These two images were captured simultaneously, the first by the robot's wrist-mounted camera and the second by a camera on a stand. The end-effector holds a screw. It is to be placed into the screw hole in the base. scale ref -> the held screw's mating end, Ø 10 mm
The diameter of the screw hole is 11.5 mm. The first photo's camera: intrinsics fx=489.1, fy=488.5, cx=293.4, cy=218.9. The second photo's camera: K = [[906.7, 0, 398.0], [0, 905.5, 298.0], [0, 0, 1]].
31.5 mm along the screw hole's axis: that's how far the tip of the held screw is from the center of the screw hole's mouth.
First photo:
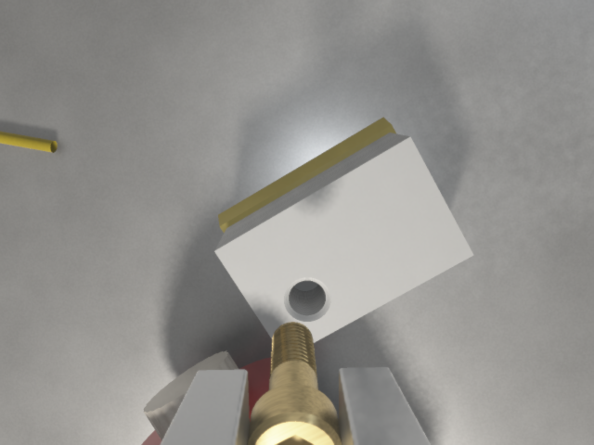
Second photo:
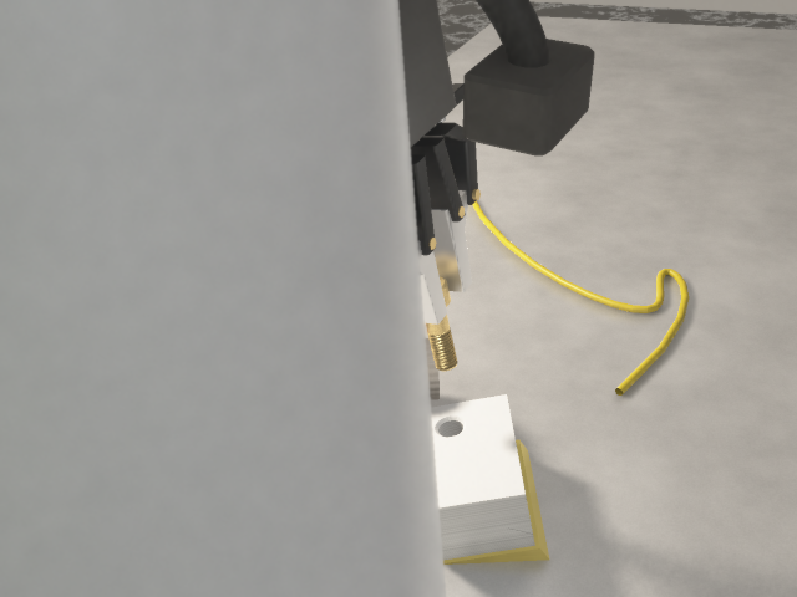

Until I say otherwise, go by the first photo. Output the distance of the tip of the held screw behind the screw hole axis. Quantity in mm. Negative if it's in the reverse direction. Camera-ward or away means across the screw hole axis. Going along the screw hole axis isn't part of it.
-2.6
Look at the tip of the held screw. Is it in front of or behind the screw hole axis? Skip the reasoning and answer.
In front
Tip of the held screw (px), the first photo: (292, 339)
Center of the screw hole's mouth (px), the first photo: (307, 299)
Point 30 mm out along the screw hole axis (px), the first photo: (311, 345)
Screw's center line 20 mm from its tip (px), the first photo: (293, 385)
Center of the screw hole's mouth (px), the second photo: (450, 426)
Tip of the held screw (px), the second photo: (446, 364)
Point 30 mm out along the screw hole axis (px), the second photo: (437, 373)
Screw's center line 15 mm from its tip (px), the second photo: (440, 336)
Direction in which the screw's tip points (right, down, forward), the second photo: [0.21, 0.84, 0.50]
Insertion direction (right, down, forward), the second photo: [0.21, 0.84, 0.50]
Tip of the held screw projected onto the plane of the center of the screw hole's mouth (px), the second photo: (459, 420)
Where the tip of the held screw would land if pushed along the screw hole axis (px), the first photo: (292, 292)
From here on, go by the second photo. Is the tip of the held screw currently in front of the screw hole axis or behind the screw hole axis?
Behind
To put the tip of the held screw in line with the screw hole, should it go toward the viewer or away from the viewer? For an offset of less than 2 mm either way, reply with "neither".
Toward
